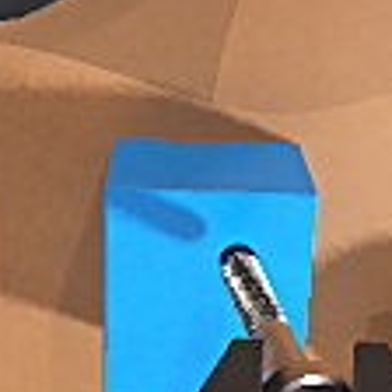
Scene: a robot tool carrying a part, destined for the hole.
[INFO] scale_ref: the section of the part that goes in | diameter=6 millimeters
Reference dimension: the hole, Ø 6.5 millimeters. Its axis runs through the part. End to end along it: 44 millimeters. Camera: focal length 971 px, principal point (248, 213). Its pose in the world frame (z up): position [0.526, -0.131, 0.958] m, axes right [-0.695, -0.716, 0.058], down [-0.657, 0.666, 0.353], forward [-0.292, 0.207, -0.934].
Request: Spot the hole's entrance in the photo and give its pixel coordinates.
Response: (238, 261)

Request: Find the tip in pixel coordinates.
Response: (239, 269)

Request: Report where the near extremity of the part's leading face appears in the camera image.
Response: (237, 252)

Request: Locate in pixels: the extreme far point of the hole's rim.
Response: (240, 278)

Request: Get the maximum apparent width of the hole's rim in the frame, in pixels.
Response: 39 px

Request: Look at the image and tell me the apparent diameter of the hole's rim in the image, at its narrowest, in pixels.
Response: 35 px

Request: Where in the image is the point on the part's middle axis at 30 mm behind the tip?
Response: (284, 362)

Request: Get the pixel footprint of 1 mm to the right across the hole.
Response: 6.0

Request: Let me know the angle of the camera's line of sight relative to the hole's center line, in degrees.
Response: 24°

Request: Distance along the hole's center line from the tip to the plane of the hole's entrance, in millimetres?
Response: 9.7 mm

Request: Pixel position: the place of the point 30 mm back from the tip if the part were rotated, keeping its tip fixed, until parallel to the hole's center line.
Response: (251, 364)

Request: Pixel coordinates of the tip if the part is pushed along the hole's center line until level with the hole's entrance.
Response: (236, 246)

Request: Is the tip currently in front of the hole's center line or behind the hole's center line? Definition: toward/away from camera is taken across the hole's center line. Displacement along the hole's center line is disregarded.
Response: In front

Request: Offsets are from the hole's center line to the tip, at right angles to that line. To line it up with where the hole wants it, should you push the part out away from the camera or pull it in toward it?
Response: Push out

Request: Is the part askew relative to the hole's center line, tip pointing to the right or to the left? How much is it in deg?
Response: Left, 8°

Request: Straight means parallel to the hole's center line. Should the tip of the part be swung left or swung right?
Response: It should be swung right.

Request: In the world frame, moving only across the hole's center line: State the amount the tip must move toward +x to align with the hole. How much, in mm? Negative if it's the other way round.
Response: -2.1

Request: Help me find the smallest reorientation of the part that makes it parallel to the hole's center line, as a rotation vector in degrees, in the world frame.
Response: [-6, 6, 0]

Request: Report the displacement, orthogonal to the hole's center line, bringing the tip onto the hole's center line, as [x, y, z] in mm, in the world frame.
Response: [-2.1, 1.8, 0.0]

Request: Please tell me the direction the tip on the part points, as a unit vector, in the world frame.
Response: [0.10, 0.10, -0.99]

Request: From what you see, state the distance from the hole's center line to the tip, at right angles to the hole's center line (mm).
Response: 2.8 mm
